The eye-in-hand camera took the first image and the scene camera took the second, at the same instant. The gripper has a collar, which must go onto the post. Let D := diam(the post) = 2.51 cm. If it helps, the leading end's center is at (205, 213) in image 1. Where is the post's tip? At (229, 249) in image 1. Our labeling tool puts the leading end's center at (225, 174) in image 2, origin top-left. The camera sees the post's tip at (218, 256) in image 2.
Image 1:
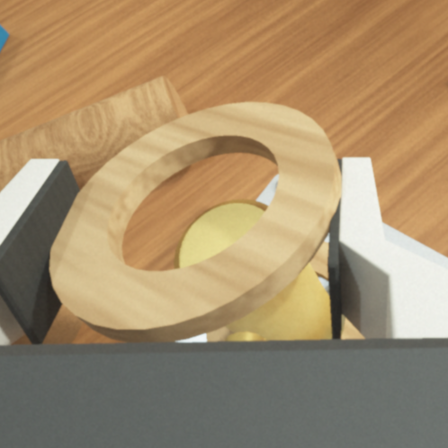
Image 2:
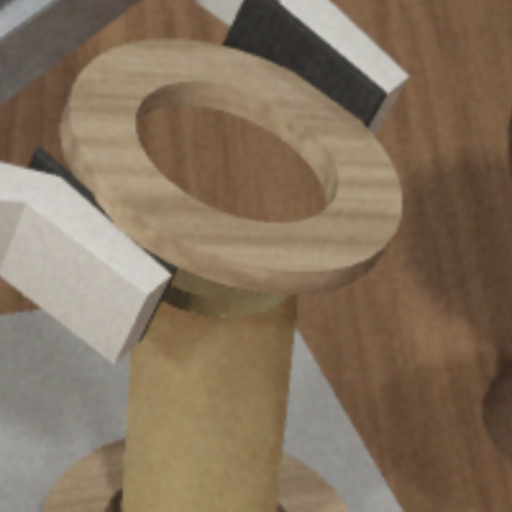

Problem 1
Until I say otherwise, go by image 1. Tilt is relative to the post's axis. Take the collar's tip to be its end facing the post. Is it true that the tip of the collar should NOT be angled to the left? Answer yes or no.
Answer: no

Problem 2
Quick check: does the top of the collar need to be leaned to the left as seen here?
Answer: No.

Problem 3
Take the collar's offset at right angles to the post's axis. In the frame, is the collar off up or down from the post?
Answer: up

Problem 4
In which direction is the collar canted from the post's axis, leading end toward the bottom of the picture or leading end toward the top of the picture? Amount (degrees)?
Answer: 15° down

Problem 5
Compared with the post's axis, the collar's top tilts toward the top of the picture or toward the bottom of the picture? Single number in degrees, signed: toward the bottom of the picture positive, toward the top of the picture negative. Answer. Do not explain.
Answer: -15
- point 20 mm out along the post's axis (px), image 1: (191, 206)
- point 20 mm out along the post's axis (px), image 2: (227, 146)
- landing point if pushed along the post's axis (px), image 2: (219, 260)
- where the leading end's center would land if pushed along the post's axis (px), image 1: (233, 246)

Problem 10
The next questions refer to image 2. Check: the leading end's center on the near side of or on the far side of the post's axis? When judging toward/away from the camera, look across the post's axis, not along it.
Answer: near side

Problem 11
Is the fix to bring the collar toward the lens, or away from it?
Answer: Away from the lens, 1 mm.
